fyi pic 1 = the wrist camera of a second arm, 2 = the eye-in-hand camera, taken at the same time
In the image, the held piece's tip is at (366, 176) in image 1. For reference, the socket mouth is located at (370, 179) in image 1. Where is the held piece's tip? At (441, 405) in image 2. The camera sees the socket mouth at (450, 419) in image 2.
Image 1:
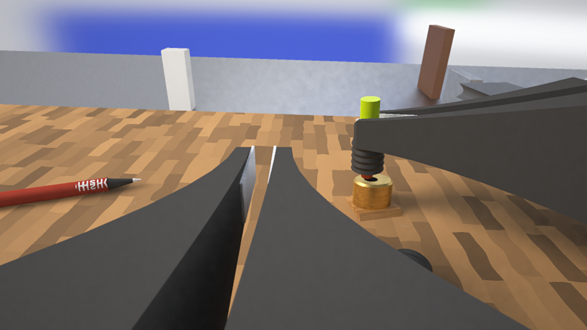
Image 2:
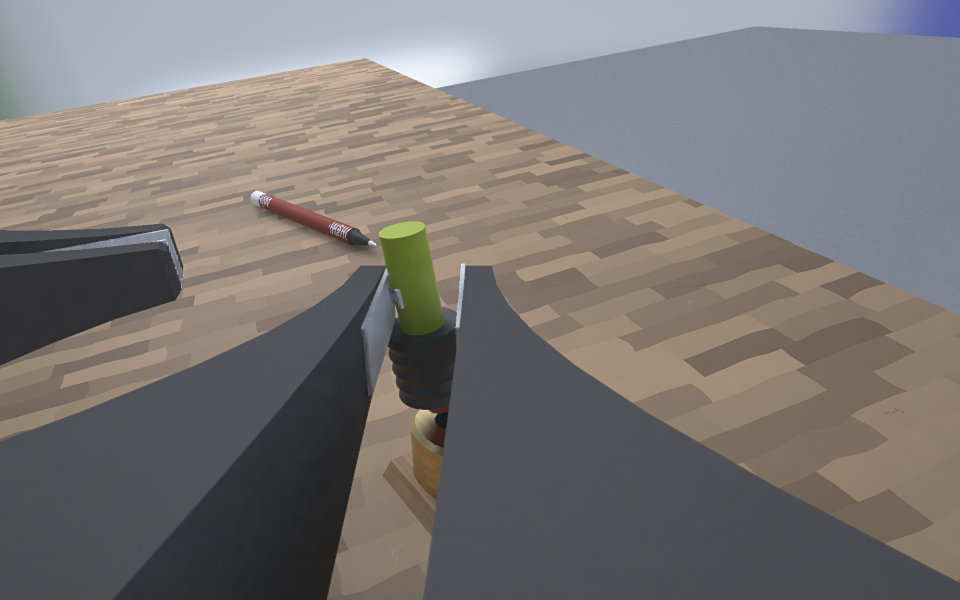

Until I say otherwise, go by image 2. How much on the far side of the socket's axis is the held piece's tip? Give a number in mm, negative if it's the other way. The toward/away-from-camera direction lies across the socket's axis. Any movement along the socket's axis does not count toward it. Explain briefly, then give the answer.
Image 2: leading end at (441, 405), socket at (450, 419)
Image 1: leading end at (366, 176), socket at (370, 179)
Let g be the gap along the axis, d the offset away from image 2's camera, and s the offset to the right in image 2
s ≈ -2.2 mm
In image 2 it looks 3.1 mm out along the axis: 0.8 g + 0.6 d + 0.01 s = 3.1
In image 1 it looks -2.3 mm across the axis (right is positive): -1.0 d + 0.09 s = -2.3
Solving: g = 2.3 mm, d = 2.1 mm
Final answer: 2.1
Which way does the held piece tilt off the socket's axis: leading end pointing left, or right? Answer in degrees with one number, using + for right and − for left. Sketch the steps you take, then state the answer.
Leading end at (441, 405)
30 mm back along its center line: (414, 287)
If it were straight, that would be at (436, 285)
The difference has a component of 22.1 px left
At about 4.87 px/mm, that's 22.1 / 4.87 = 4.5 mm
Its tail end leans asin(4.5 / 30) = 9° that way, so its leading end points right
Final answer: 9
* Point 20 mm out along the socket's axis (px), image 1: (373, 143)
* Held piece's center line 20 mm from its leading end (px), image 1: (368, 142)
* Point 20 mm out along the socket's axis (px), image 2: (448, 342)
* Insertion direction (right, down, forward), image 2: [0.00, 0.90, 0.43]
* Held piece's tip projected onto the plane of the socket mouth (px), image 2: (441, 413)
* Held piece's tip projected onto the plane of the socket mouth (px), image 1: (366, 180)
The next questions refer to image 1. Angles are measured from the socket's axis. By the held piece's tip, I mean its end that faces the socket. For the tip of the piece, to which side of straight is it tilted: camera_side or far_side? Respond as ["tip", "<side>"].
["tip", "far_side"]
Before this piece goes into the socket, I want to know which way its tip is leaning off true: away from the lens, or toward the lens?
Away from the lens
